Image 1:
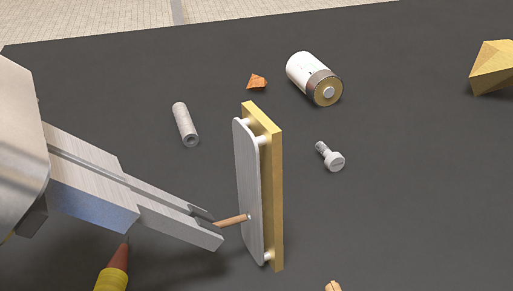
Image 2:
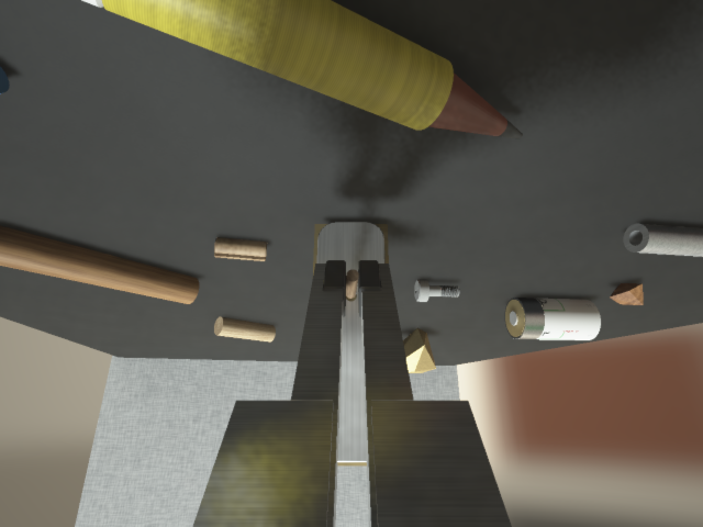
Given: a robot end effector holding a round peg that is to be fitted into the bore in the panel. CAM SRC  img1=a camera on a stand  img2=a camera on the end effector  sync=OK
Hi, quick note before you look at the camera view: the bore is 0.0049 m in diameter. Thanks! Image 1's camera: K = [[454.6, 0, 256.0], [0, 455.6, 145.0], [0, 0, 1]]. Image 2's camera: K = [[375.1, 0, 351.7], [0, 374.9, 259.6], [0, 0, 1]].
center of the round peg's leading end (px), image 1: (245,217)
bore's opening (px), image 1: (248,215)
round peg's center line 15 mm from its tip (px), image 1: (221,224)
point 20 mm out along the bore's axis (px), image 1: (217,227)
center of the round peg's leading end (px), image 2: (350,293)
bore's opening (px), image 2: (351,295)
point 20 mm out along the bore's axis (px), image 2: (350,281)
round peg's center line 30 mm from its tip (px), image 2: (352,275)
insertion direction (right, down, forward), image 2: [0.00, 0.35, 0.94]
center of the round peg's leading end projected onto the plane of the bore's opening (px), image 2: (350,294)
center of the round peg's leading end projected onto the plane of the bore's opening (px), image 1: (248,215)
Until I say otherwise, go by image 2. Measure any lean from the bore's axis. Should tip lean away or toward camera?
toward
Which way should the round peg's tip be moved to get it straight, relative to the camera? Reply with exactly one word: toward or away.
toward
